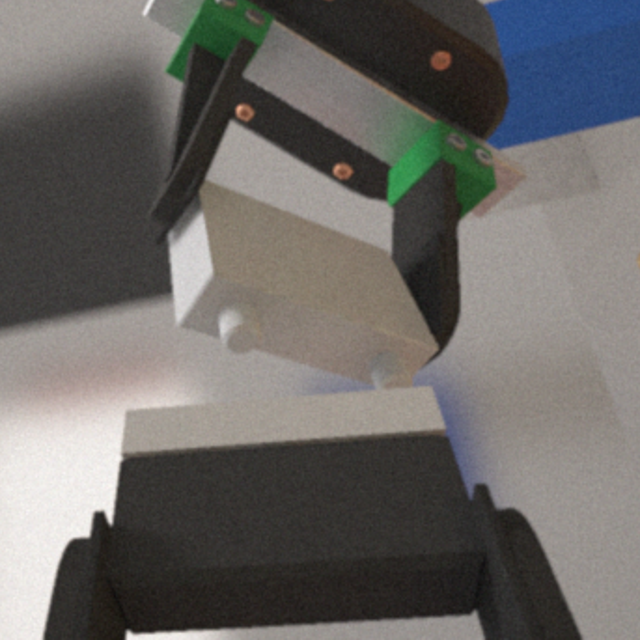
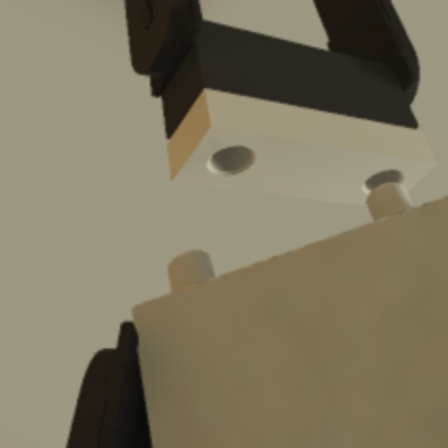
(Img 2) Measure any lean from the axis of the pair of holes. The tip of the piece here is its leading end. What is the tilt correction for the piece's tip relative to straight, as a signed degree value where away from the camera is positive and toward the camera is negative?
+4°

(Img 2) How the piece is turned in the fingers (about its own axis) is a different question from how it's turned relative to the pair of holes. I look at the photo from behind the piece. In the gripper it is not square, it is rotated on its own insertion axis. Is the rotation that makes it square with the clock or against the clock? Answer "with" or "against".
against

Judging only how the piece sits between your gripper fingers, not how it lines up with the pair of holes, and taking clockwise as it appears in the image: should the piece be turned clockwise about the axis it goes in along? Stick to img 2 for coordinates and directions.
No

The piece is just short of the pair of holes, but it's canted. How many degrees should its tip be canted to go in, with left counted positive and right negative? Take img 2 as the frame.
-5°

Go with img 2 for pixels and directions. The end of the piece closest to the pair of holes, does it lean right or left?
It leans left.

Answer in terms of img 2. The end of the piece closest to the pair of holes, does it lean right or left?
It leans left.

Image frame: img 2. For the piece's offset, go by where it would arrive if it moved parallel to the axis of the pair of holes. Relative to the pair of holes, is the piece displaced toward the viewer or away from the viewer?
Toward the viewer

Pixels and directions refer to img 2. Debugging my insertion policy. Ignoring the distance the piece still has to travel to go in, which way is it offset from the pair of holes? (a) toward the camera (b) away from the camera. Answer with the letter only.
a

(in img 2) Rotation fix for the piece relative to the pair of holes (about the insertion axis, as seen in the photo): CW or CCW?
CW

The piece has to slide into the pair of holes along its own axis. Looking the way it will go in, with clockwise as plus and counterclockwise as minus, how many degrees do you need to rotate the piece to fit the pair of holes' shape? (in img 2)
+35°

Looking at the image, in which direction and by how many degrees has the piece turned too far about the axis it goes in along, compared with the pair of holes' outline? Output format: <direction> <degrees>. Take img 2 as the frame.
counterclockwise 35

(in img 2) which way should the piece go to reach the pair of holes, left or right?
right

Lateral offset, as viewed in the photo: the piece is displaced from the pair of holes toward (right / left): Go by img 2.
Left

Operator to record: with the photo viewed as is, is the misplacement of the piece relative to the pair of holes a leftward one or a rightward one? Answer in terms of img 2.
Leftward
